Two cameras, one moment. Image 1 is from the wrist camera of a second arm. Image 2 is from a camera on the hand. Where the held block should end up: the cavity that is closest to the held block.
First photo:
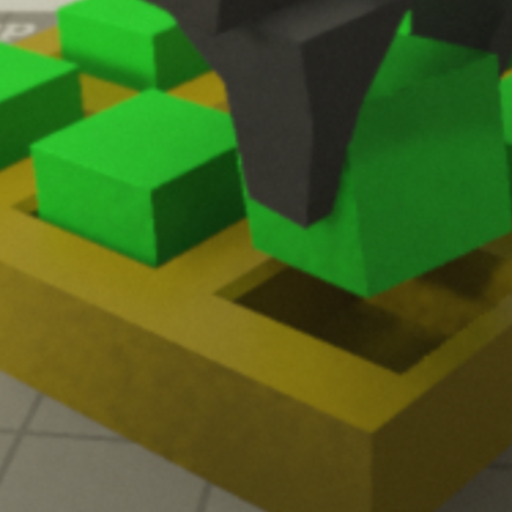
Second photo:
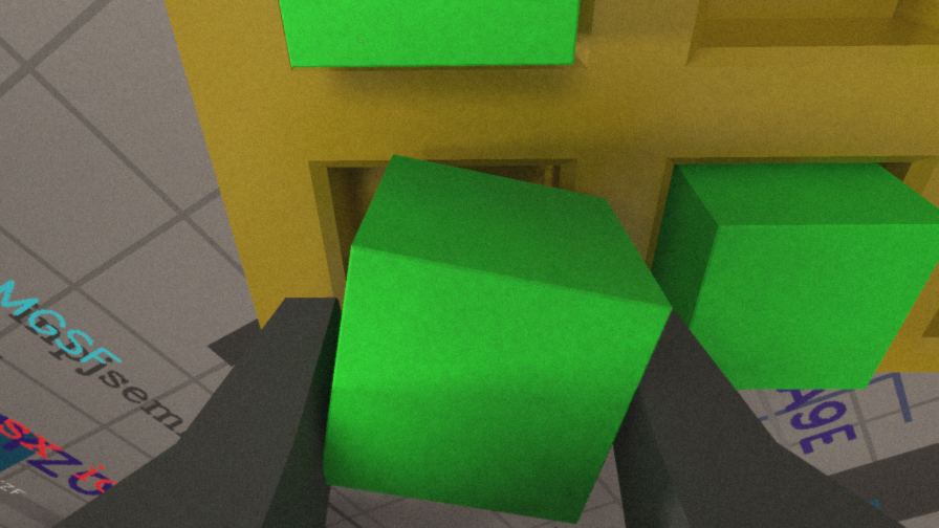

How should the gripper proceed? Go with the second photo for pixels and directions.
Swing the held block's tail end 9 degrees away from the viewer, pivoting on its leading end. Roll it 13 degrees anticlockwise, as seen from its tail end. Move the held block 4.9 mm to the left and 3.3 mm away from the viewer. Then push it straight in.
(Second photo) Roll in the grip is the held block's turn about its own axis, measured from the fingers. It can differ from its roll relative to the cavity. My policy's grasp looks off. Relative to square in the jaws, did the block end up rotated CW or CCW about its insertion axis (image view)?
CW
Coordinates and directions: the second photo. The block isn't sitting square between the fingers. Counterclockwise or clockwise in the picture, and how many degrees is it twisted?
Clockwise, 13°
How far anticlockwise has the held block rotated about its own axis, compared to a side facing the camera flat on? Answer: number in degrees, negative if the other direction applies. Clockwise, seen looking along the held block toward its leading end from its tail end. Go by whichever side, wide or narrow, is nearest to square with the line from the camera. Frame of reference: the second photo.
-13
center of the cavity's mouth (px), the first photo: (378, 282)
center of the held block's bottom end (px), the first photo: (381, 240)
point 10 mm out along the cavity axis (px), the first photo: (378, 229)
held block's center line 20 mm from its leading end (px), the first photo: (367, 128)
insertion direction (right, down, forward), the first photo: [0.01, 0.82, 0.57]
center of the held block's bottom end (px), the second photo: (477, 270)
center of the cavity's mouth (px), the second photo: (446, 269)
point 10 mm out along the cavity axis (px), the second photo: (444, 307)
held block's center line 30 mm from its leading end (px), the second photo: (479, 399)
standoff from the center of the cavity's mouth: 4.7 mm
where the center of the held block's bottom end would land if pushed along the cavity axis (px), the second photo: (477, 253)
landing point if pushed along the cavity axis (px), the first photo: (381, 264)
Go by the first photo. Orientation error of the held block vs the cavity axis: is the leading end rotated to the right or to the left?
right
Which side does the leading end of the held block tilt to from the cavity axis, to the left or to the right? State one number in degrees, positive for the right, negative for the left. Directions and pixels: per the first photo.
7
